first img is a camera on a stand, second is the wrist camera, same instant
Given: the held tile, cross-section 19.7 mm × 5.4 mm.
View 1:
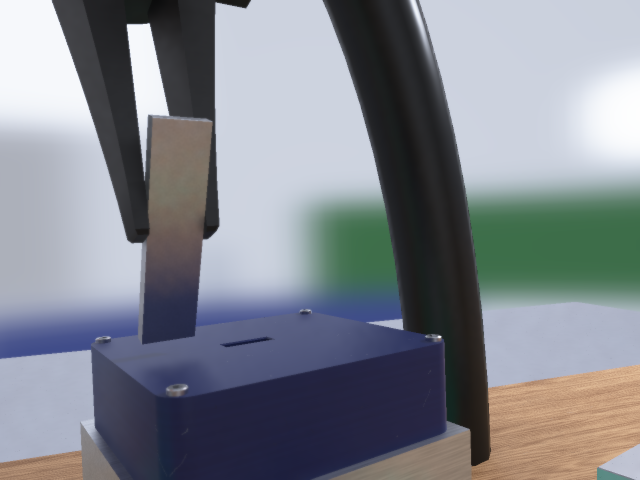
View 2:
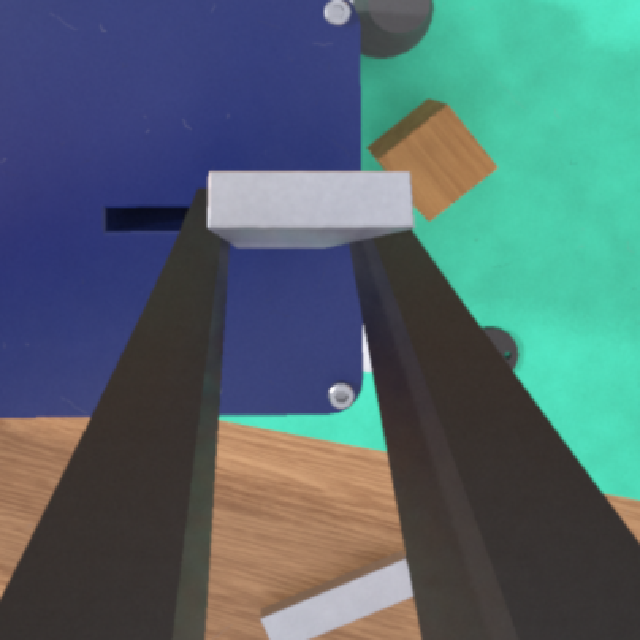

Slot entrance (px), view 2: [146, 219]
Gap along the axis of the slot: 6 mm
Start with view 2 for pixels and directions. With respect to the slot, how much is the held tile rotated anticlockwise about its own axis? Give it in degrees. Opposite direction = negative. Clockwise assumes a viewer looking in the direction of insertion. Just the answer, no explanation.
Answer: -1
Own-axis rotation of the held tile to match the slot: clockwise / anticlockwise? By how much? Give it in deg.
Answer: Anticlockwise, 1°
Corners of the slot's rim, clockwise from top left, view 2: [104, 208], [188, 207], [189, 231], [104, 232]
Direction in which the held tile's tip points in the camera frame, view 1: [-0.15, 0.94, 0.31]
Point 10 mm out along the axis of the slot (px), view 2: [137, 232]
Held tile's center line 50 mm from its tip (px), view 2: [293, 220]
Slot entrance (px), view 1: [247, 341]
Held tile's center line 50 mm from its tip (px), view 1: [174, 208]
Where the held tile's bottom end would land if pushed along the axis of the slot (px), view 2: [280, 227]
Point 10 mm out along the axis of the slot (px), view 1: [246, 317]
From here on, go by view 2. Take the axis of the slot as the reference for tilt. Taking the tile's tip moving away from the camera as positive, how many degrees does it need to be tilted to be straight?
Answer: -19°
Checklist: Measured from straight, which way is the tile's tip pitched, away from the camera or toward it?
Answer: The tip is pitched 19° away from the camera.
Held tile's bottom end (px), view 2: [281, 235]
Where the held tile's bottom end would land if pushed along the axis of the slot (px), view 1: [167, 353]
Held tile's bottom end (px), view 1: [166, 337]
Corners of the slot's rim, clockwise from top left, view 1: [221, 344], [266, 337], [273, 339], [227, 346]
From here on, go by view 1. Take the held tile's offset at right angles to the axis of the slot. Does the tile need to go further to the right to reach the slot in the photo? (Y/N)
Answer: Y
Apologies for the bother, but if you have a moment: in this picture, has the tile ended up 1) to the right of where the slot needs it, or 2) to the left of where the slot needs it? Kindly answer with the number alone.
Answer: 2
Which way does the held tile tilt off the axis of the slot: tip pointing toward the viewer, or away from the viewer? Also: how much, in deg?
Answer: Away, 19°
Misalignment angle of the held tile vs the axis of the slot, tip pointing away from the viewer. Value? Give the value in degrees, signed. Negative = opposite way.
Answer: 19
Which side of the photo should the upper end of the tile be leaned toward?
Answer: The left.
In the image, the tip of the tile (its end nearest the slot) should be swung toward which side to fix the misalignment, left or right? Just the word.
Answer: right
